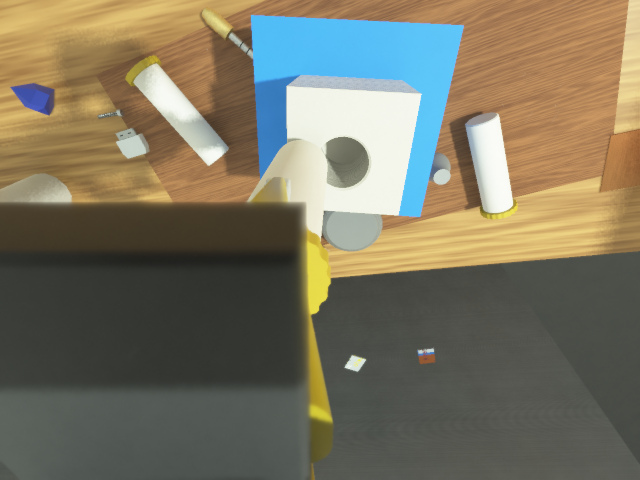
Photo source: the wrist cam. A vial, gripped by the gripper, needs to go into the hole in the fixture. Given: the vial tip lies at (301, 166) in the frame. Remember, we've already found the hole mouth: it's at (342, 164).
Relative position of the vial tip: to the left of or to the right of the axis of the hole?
Left
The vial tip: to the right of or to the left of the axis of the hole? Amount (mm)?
Left, 22.0 mm
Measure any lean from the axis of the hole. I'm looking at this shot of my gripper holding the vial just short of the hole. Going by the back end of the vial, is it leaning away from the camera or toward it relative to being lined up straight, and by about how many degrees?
Toward the camera, 2°
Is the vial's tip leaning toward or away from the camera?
It's leaning away from the camera.
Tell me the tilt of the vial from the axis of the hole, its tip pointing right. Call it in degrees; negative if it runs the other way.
-1
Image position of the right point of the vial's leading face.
(324, 171)
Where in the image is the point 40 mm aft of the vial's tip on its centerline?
(292, 193)
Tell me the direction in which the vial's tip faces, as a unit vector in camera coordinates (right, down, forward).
[0.05, -0.49, 0.87]
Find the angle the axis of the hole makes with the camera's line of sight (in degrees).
18 degrees
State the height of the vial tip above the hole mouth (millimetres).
6.0 mm
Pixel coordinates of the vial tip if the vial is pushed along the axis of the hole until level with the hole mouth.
(302, 163)
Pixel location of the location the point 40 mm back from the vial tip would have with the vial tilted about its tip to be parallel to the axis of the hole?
(290, 196)
